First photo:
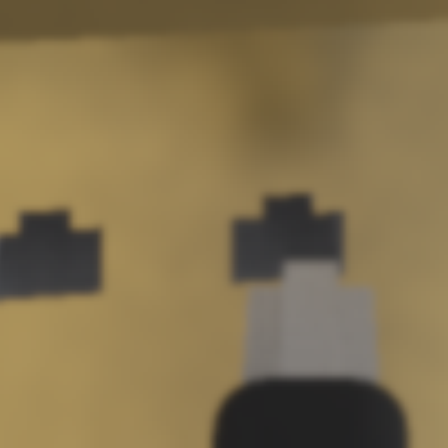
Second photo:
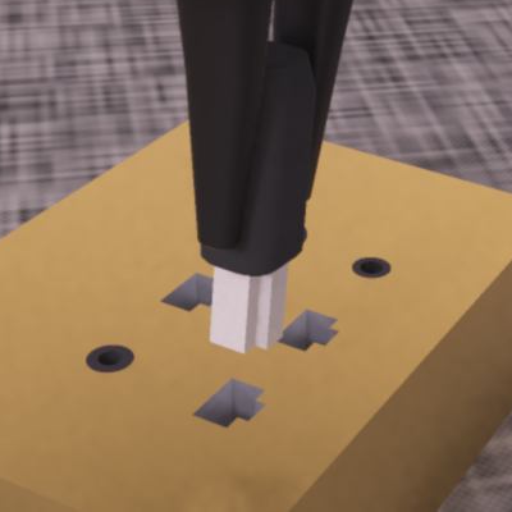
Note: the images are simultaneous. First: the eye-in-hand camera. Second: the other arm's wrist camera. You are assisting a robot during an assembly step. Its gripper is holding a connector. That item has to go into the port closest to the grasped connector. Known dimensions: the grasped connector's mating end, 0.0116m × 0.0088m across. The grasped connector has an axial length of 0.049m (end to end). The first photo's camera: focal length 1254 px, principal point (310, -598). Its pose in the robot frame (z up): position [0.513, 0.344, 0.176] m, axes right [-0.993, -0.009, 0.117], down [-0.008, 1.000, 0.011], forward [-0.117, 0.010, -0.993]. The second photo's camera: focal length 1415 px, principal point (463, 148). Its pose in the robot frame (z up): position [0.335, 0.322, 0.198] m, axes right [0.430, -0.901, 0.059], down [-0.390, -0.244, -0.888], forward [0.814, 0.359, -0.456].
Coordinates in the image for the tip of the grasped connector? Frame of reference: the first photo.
(310, 319)

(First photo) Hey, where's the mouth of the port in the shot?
(288, 247)

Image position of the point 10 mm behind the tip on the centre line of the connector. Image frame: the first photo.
(310, 405)

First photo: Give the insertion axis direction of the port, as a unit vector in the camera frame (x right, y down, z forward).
[-0.12, -0.01, 0.99]

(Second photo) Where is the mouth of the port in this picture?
(229, 402)

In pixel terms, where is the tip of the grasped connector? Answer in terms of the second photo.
(246, 334)

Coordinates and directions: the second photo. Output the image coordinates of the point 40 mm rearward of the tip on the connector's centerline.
(262, 110)

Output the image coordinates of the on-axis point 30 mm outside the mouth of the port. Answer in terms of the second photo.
(226, 254)

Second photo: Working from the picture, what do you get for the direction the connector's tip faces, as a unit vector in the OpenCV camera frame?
[-0.12, 0.92, 0.36]

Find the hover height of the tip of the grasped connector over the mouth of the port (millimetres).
16 mm

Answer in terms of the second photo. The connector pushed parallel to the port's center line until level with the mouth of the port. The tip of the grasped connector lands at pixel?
(247, 411)

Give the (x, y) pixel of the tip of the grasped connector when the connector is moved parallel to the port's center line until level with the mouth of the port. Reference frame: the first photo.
(293, 209)

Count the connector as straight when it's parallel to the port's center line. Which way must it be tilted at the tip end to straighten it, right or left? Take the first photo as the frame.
left

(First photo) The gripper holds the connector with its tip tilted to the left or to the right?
The tip is tilted to the right.

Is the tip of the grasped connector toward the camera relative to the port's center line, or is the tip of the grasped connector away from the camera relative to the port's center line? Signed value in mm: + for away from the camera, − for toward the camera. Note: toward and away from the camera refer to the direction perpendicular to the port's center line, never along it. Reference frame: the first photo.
-4

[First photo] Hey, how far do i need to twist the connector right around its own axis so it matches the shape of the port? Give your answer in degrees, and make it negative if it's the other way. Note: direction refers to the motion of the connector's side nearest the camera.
0.5

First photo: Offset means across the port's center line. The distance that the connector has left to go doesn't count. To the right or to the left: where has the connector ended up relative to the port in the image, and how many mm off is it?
To the right, 1 mm

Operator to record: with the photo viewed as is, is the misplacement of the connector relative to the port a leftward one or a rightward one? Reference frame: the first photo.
Rightward

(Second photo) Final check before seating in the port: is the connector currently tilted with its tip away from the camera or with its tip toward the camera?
It is tilted with its tip 5.2° toward the camera.

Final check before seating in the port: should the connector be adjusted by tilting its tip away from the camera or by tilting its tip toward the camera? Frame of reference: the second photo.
It should be adjusted by tilting its tip 5.2° away from the camera.
